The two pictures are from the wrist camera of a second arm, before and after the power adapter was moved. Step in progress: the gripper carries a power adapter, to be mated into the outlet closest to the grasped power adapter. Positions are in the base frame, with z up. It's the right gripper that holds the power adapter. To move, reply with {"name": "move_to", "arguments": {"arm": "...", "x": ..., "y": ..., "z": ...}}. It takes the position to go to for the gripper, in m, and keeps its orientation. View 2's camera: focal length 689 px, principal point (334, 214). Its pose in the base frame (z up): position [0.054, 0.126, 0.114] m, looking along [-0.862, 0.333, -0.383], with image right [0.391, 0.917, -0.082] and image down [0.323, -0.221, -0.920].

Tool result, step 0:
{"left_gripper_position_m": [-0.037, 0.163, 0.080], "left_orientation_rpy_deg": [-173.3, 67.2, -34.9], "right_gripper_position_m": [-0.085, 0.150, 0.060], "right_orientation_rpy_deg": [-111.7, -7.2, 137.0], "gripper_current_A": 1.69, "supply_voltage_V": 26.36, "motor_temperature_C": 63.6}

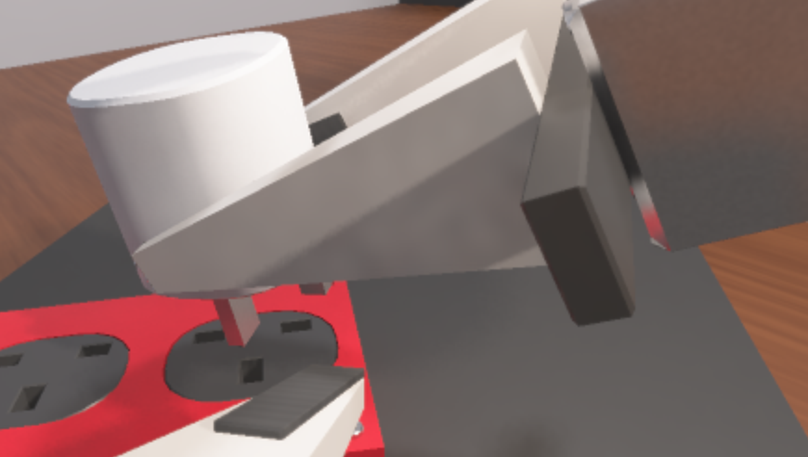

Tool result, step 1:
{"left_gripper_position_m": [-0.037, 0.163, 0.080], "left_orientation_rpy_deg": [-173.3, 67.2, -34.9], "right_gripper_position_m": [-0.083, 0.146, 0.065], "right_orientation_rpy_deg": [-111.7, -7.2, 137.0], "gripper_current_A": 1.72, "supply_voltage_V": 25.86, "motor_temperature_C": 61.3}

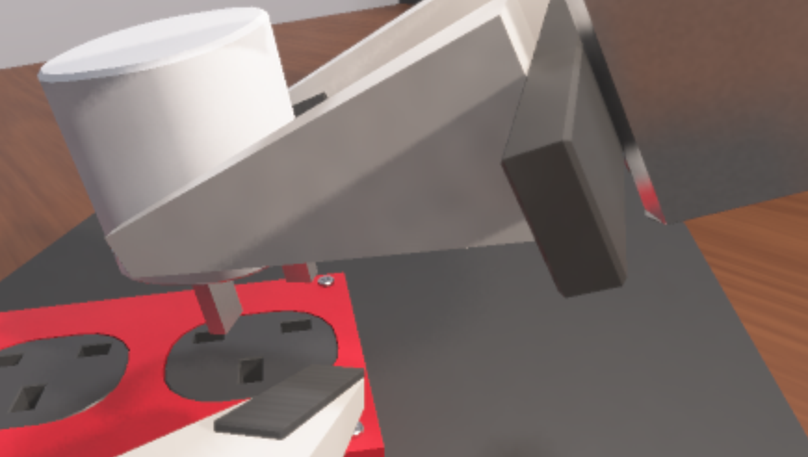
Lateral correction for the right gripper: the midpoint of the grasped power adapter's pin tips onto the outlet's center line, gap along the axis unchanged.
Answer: {"name": "move_to", "arguments": {"arm": "right", "x": -0.089, "y": 0.148, "z": 0.065}}
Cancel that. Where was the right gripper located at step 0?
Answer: [-0.085, 0.150, 0.060]
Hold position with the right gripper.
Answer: {"name": "move_to", "arguments": {"arm": "right", "x": -0.083, "y": 0.146, "z": 0.065}}
